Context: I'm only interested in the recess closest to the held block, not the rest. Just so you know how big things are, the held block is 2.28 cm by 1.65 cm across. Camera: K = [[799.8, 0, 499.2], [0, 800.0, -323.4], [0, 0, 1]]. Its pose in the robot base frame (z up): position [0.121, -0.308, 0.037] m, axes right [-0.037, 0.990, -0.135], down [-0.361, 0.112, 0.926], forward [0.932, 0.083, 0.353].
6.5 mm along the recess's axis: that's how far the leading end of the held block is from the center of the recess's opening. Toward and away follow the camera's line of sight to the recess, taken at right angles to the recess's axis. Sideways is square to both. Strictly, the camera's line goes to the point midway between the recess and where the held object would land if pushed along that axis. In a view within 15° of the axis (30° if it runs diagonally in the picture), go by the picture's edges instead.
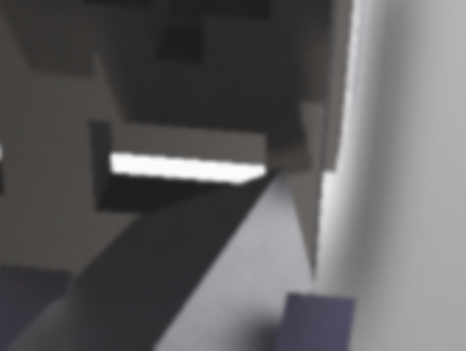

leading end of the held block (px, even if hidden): (225, 247)
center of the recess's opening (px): (178, 174)
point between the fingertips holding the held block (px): (181, 304)
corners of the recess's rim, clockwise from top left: (88, 119), (265, 135), (261, 224), (94, 211)
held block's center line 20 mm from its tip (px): (167, 331)
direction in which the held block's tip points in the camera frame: [0.02, 0.19, 0.98]
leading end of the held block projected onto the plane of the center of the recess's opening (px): (238, 204)
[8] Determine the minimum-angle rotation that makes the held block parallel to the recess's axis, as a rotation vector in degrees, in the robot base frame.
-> [-1, 31, -6]
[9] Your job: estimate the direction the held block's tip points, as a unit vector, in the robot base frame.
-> [0.85, 0.13, 0.52]
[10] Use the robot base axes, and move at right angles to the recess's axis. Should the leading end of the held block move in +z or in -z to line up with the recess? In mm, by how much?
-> -z, 5.7 mm
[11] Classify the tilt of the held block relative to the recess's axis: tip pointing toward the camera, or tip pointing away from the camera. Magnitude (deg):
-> away, 30°
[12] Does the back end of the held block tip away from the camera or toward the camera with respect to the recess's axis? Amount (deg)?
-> toward, 30°
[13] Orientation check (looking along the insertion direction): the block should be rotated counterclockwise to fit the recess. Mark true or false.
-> False
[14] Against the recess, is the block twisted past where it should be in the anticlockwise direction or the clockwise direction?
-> anticlockwise
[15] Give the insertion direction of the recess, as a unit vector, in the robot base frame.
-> [1.00, 0.03, 0.00]
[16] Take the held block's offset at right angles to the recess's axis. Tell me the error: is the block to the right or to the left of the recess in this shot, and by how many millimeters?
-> To the right, 10.2 millimeters
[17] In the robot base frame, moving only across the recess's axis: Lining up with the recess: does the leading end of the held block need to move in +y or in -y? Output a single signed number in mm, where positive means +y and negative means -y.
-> -9.2
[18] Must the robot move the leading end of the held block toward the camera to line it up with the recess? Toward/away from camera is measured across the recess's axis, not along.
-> yes
